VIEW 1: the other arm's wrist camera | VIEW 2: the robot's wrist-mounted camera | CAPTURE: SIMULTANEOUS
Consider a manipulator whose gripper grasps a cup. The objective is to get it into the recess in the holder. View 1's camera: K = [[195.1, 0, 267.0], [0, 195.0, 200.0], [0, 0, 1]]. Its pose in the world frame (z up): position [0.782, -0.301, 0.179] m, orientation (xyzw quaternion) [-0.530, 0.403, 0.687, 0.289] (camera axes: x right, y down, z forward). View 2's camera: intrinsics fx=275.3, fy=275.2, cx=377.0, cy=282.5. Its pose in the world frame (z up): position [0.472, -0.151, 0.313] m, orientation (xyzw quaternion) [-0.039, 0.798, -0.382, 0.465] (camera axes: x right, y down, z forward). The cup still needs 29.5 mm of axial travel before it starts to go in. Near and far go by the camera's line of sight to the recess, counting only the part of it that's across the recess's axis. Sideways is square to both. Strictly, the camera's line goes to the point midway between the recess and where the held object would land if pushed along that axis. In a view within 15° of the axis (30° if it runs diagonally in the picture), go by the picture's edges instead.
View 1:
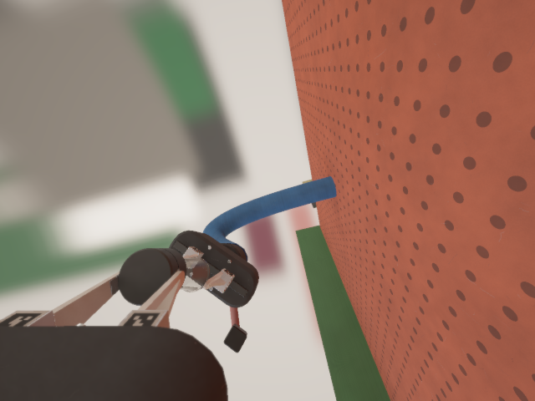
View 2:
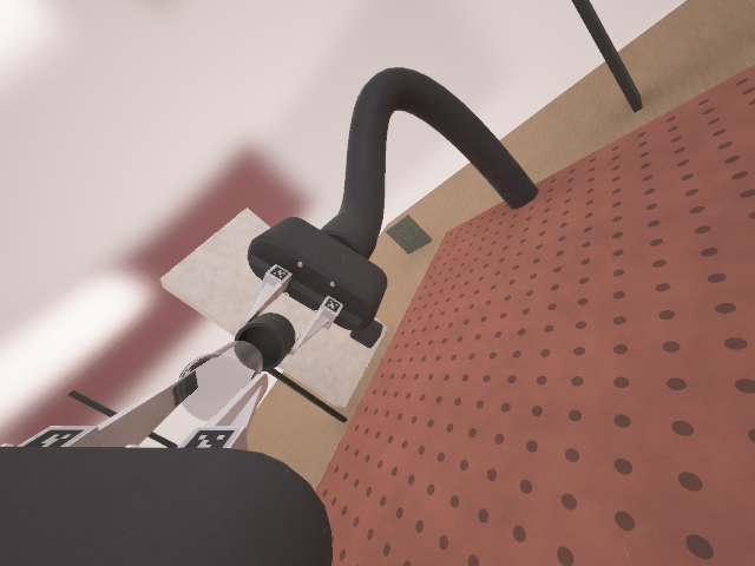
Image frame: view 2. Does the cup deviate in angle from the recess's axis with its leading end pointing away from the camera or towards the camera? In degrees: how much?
9 degrees away
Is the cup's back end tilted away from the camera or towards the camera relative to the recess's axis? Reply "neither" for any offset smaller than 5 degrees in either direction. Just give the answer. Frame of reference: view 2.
towards
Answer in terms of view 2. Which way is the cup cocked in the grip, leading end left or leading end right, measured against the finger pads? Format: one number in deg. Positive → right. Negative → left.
-9
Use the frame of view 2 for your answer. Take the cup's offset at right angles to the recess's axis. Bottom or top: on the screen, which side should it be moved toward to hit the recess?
bottom
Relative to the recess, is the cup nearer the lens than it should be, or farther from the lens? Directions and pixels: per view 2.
Nearer
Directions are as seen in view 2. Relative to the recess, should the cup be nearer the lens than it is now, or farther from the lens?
Farther
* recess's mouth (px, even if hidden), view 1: [163, 272]
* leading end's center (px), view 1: [178, 273]
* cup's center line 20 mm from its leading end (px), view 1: [189, 273]
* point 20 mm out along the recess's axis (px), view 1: [175, 269]
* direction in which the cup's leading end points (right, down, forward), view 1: [-0.11, -0.37, -0.92]
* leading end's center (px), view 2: [239, 362]
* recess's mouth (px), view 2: [259, 347]
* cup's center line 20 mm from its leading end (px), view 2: [225, 378]
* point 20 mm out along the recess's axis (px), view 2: [245, 361]
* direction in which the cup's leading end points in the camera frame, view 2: [-0.13, -0.13, 0.98]
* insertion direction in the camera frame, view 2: [0.03, -0.20, 0.98]
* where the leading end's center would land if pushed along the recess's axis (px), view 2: [261, 342]
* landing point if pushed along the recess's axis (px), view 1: [161, 278]
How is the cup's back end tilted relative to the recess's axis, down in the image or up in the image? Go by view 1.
down
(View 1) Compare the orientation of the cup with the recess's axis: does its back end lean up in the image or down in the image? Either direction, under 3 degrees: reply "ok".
down
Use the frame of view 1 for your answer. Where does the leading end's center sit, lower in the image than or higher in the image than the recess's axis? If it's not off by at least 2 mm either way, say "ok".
lower
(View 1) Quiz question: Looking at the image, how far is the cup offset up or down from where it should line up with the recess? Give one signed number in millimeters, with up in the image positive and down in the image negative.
-4 mm
